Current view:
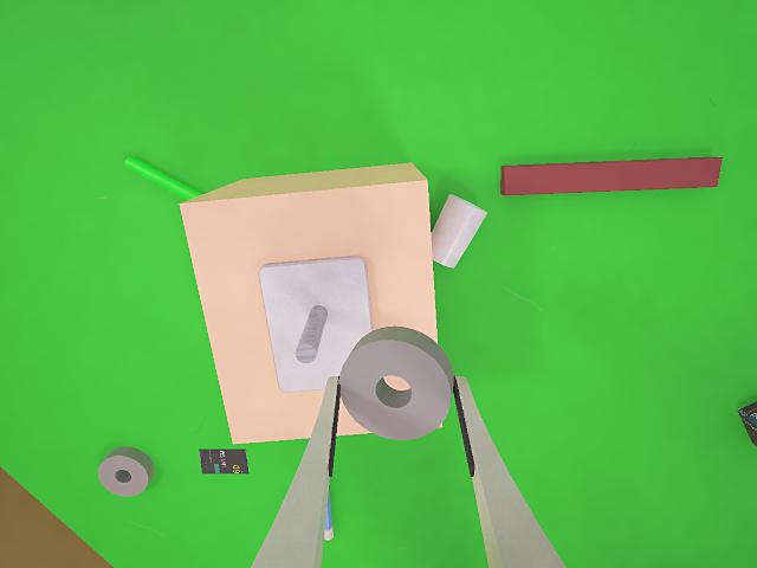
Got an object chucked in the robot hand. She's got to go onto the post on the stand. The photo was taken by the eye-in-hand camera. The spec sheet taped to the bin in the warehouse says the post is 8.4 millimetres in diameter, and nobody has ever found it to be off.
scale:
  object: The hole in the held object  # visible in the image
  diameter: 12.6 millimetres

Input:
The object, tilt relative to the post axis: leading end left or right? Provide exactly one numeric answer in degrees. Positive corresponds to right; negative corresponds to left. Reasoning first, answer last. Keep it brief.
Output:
Leading end at [399, 375]
10 mm back along its center line: [394, 389]
If it were straight, that would be at [400, 389]
The difference has a component of 6.5 px left
At about 2.91 px/mm, that's 6.5 / 2.91 = 2.2 mm
Its back end leans asin(2.2 / 10) = 13° that way, so its leading end points right
Answer: 13
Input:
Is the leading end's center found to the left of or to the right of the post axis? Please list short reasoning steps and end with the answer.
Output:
Leading end at [399, 375], post at [305, 353]
Gap along the axis ≈ 14.1 mm
Pushed straight on, it lands at [398, 357]
Its miss has a component of 92.0 px right
Scale that way ≈ 2.57 px/mm
Offset = 92.0 / 2.57 = 35.8 mm
Answer: right
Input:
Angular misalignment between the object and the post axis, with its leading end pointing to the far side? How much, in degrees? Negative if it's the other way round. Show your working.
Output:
If it were straight, the object would be seen about 29° from end-on
It's seen about 32° from end-on
Its back end leans 32 - 29 = 3° to the far side, so its leading end points to the near side
Answer: -3
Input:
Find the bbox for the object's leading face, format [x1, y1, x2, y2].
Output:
[348, 326, 453, 421]
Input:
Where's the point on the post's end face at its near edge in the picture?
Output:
[306, 344]
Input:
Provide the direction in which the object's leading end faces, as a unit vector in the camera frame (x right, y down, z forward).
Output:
[0.23, -0.32, 0.92]
